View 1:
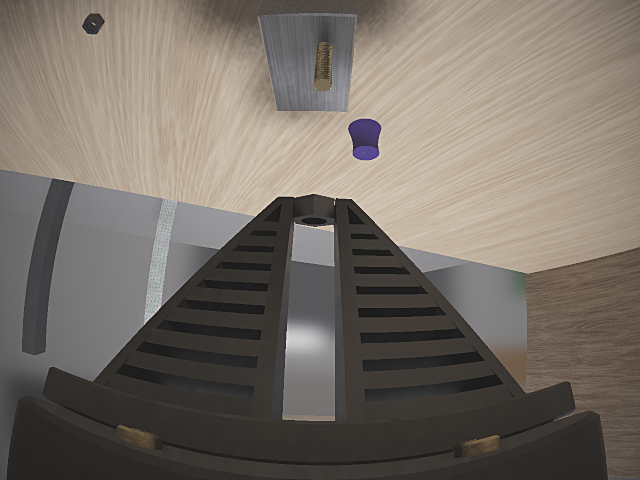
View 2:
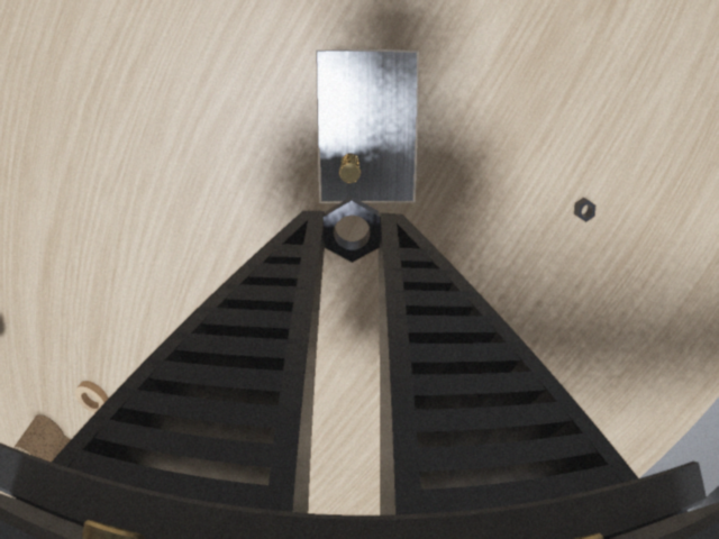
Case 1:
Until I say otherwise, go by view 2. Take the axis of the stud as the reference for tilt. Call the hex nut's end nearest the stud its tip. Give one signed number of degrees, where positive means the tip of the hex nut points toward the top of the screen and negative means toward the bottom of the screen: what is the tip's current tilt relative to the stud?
-4.2
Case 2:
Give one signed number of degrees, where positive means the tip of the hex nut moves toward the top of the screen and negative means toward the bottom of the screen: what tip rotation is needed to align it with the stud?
4.2
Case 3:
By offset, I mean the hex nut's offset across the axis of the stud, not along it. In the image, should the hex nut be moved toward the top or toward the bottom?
Top
